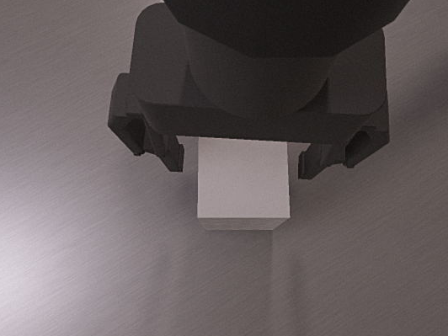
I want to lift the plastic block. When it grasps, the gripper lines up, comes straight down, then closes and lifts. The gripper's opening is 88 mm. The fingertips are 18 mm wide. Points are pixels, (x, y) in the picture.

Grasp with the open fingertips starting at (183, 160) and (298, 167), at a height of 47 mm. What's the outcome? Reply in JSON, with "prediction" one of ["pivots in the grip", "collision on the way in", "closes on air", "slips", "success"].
{"prediction": "success"}
